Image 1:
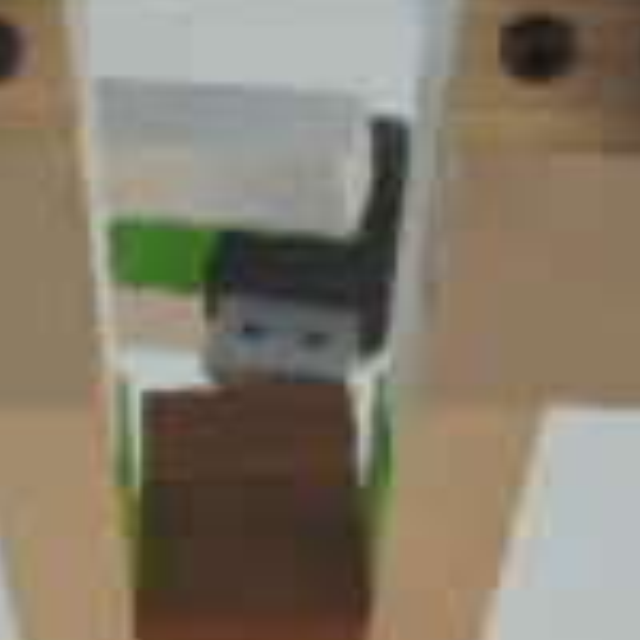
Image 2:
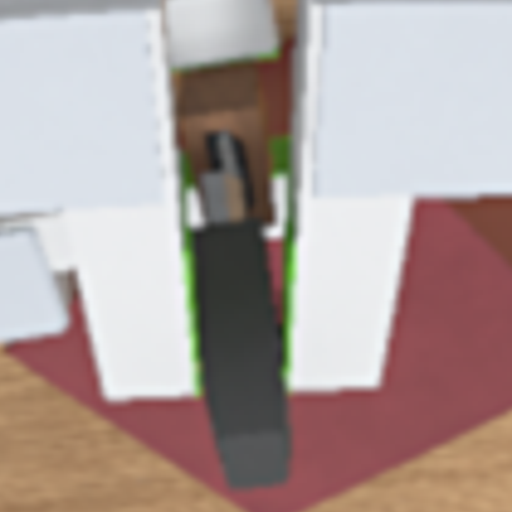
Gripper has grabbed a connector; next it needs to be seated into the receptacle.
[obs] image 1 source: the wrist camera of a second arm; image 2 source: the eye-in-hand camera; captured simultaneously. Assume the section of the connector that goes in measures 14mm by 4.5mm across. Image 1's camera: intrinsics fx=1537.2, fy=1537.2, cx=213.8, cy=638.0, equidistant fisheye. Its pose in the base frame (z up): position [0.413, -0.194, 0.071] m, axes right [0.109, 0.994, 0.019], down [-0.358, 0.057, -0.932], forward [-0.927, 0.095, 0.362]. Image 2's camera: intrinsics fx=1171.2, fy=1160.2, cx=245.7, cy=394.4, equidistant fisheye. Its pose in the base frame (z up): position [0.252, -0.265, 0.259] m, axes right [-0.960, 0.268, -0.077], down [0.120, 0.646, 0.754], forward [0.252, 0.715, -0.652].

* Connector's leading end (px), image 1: [273, 385]
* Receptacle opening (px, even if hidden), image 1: [248, 420]
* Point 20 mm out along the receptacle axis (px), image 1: [244, 262]
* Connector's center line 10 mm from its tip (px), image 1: [295, 308]
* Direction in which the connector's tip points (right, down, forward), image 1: [-0.23, 0.85, -0.48]
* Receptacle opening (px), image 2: [231, 175]
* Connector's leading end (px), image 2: [225, 206]
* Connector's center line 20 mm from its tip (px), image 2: [240, 336]
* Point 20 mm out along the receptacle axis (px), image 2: [236, 276]
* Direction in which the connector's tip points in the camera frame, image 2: [-0.10, -0.86, 0.49]
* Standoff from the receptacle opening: 3.2 mm
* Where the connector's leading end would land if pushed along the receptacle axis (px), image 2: [224, 191]
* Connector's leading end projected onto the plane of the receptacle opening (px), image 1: [274, 412]

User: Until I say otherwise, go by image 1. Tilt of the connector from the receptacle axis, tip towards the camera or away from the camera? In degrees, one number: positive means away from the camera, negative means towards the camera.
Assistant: -2

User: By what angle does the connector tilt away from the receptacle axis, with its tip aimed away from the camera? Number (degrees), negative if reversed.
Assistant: -2

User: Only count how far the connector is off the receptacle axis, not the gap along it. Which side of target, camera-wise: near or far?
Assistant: Near.

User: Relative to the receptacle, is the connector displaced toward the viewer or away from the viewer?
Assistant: Toward the viewer

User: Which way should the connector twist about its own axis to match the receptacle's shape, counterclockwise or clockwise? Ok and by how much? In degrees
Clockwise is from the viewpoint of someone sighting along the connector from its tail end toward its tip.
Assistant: 3° counterclockwise

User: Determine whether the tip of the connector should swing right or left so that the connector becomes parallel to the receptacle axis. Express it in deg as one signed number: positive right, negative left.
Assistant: 14

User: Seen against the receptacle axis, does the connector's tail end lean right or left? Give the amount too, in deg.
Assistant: 14° right

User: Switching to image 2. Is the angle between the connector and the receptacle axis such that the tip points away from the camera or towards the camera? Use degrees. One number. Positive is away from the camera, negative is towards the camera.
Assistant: -14

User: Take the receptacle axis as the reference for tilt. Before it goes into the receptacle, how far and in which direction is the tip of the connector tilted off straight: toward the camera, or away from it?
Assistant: 14° toward the camera
